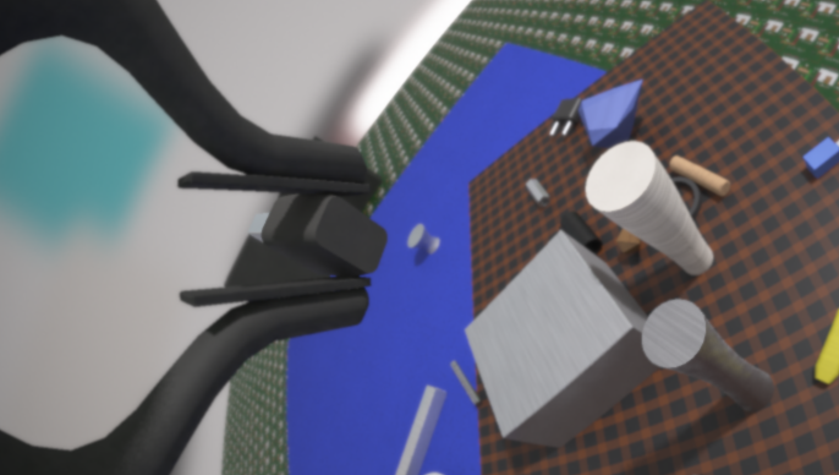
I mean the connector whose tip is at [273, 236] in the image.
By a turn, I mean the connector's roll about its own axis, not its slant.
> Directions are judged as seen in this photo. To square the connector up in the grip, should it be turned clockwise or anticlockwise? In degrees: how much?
28 degrees anticlockwise
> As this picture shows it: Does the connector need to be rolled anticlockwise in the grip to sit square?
Yes
